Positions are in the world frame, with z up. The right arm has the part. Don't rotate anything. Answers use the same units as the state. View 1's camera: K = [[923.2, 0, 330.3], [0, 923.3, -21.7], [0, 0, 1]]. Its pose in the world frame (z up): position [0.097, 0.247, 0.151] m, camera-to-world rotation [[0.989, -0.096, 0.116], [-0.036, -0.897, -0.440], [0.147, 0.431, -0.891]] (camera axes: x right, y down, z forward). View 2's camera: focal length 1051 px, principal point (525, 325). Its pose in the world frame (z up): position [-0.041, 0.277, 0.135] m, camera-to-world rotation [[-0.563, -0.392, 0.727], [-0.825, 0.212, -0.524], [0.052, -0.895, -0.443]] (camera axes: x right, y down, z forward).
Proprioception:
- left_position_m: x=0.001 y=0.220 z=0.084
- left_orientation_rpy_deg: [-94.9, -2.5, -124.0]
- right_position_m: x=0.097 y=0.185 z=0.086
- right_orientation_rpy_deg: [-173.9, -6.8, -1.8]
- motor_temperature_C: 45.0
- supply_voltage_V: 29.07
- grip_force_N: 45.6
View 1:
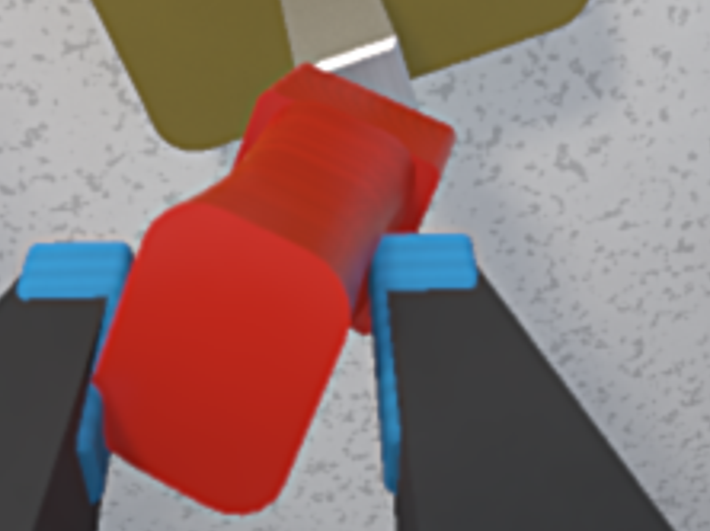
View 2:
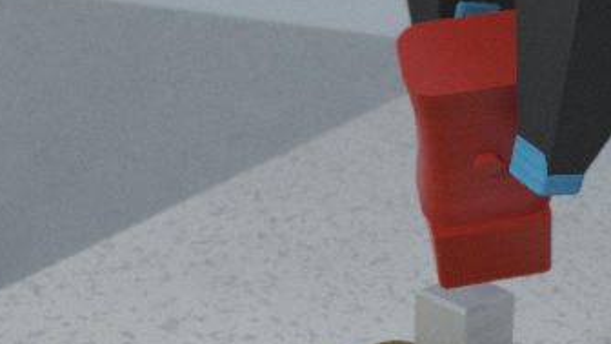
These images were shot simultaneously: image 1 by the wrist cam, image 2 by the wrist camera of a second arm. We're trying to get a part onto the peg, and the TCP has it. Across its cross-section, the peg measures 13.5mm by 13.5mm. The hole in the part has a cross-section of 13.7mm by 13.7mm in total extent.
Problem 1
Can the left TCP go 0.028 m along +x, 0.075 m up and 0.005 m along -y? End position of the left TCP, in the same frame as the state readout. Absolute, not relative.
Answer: x=0.029 y=0.215 z=0.159
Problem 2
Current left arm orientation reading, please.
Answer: [-94.9, -2.5, -124.0]
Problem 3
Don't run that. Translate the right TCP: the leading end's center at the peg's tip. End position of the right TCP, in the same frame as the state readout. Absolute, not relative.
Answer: x=0.101 y=0.187 z=0.074
